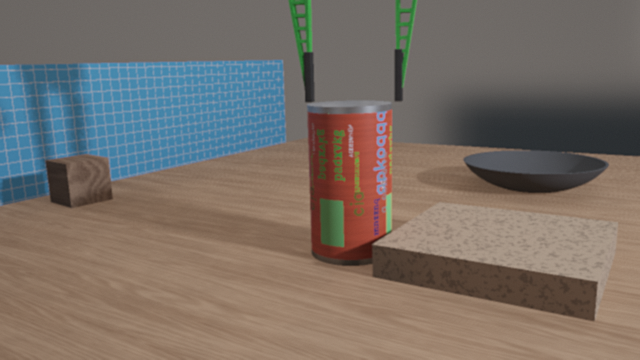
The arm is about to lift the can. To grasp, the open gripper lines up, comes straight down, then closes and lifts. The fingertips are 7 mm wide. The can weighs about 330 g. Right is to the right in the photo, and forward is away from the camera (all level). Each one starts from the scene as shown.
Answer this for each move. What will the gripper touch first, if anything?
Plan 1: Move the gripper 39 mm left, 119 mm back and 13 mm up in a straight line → Nothing
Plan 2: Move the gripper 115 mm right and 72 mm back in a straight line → The can
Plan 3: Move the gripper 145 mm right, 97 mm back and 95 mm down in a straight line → The can
